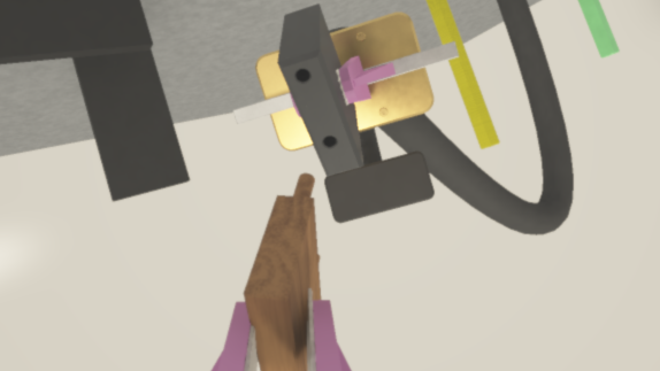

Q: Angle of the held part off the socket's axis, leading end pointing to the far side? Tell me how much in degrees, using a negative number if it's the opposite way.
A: -3
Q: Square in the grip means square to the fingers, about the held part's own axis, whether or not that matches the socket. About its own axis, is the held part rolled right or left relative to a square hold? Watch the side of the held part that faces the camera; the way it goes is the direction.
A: Left
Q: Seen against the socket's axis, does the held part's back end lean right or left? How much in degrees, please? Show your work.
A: Leading end at (310, 218)
30 mm back along its center line: (284, 321)
If it were straight, that would be at (309, 318)
The difference has a component of 25.0 px left
At about 4.78 px/mm, that's 25.0 / 4.78 = 5.2 mm
Its back end leans asin(5.2 / 30) = 10° that way, so its leading end points right
Final answer: Left, 10°
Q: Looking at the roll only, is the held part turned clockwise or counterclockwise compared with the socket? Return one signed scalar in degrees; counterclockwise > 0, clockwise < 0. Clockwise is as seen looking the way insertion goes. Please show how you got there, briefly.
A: Across its leading end, its midline runs from (303, 218) to (318, 219)
Matched to the socket, that would run from (303, 219) to (317, 217)
So it's rolled about 17° clockwise
Final answer: -17
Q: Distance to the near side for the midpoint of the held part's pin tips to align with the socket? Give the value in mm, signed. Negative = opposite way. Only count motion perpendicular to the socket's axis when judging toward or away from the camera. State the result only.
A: 1.8
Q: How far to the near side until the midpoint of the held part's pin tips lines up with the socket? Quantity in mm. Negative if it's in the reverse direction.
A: 1.8
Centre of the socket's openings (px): (316, 110)
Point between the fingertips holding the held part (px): (283, 317)
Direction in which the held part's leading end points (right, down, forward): [0.13, -0.58, 0.80]
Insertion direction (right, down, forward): [-0.05, -0.54, 0.84]
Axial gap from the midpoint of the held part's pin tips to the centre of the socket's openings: 52.7 mm
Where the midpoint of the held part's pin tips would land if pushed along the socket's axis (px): (311, 114)
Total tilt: 11°
